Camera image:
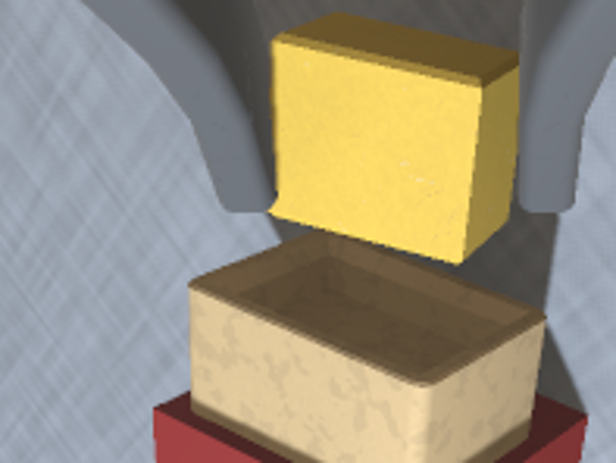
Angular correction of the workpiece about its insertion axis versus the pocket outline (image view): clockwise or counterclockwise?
clockwise
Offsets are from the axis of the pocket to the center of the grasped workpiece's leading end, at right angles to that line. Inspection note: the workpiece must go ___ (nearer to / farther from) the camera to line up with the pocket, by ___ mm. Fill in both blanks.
Nearer to, 2.4 mm
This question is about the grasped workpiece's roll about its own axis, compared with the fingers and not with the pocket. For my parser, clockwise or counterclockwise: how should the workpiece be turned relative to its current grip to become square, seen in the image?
counterclockwise
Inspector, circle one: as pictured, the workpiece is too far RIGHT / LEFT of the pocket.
Right
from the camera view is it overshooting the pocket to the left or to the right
to the right
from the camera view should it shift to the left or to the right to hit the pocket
to the left
